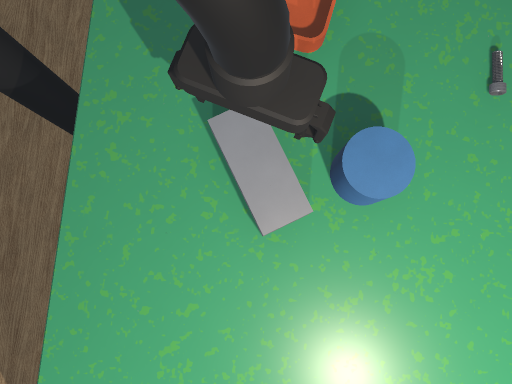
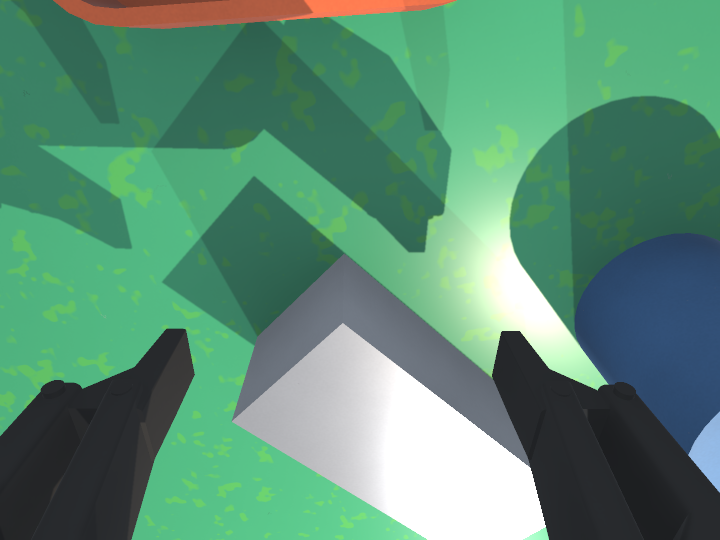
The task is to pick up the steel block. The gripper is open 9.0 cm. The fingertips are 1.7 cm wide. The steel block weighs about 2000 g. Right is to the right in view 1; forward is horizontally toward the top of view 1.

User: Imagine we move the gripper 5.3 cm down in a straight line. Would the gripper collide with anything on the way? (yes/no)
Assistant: yes
